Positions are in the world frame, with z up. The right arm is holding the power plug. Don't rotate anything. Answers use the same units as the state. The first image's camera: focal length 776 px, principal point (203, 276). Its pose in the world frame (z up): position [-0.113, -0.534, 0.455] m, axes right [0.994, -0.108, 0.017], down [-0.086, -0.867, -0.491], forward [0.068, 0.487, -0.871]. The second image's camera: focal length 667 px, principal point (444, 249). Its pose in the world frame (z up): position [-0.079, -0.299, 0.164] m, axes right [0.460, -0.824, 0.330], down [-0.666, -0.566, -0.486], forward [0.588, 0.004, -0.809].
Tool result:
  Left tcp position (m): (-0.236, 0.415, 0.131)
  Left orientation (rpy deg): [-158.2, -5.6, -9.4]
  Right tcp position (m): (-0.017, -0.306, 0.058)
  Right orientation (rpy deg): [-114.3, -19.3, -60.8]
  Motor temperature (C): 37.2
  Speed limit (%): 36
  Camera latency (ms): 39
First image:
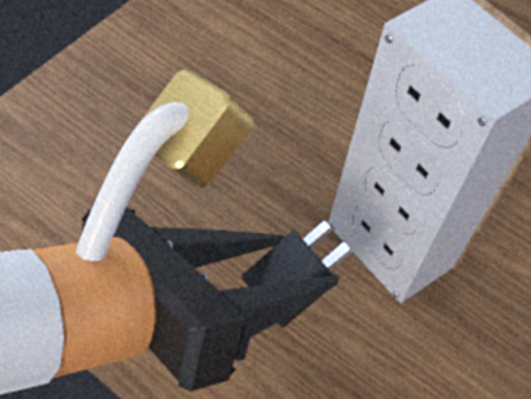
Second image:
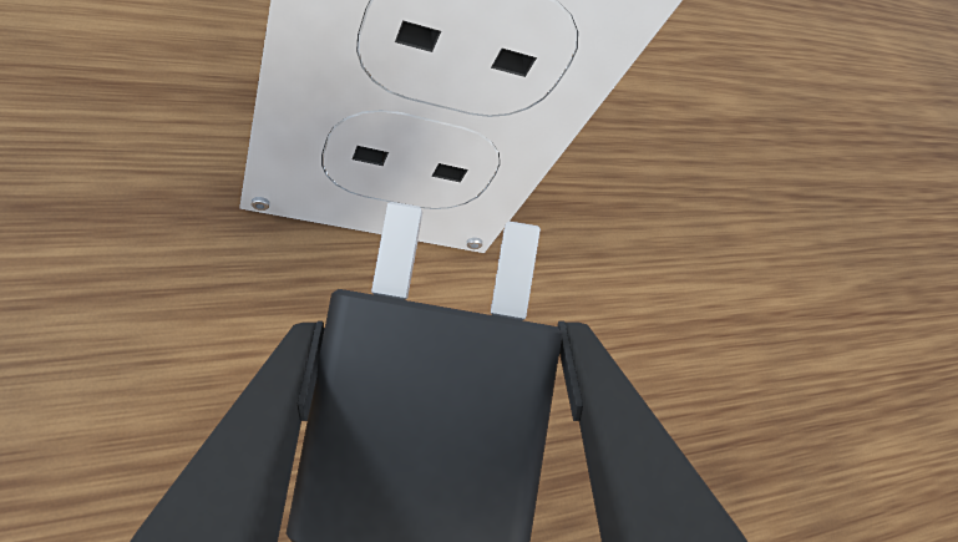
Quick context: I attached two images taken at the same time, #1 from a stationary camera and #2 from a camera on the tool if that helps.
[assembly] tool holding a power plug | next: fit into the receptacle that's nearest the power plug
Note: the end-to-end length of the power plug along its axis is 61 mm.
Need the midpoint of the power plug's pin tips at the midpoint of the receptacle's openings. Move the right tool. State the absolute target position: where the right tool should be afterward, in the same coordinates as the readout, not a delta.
(0.019, -0.286, 0.061)
